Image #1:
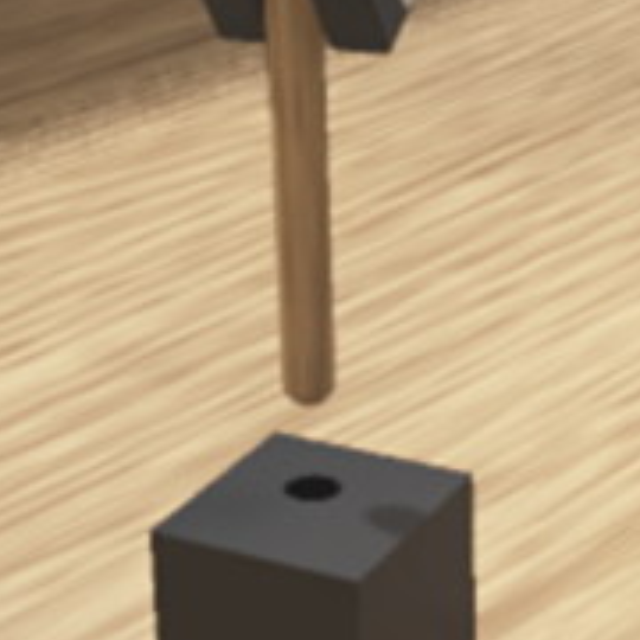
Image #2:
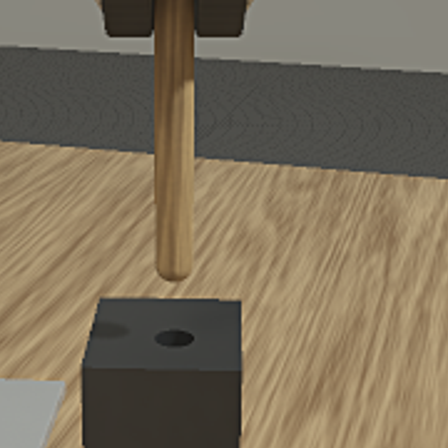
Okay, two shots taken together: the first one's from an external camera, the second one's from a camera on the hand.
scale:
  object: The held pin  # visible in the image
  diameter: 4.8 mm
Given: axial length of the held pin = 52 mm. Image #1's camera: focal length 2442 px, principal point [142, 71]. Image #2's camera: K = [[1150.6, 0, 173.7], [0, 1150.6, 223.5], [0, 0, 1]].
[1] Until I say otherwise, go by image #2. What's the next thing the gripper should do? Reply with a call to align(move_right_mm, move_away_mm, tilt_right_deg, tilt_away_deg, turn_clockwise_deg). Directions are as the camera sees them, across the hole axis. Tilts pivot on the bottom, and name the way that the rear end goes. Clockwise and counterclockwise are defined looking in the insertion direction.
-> align(0.1, -0.1, 0, 0, 0)

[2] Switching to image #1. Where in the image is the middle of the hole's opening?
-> [313, 488]

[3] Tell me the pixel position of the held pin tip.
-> [309, 403]

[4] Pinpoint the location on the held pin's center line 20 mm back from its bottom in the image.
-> [301, 186]

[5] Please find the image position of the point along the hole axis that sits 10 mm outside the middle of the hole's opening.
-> [308, 383]

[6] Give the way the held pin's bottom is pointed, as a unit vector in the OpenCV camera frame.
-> [0.06, 0.96, 0.29]

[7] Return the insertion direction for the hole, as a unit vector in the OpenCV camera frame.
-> [0.06, 0.96, 0.28]

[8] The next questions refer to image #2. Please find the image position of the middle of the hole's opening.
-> [174, 338]

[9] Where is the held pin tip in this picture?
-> [174, 280]

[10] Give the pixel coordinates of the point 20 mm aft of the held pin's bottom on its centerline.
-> [174, 130]

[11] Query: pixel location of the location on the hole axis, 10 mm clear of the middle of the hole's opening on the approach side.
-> [174, 267]

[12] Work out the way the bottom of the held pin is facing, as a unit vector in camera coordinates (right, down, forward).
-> [0.00, 0.94, 0.34]

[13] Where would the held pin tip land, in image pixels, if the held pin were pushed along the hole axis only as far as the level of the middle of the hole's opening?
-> [174, 338]

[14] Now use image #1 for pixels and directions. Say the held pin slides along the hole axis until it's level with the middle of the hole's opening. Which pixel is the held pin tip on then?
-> [312, 489]
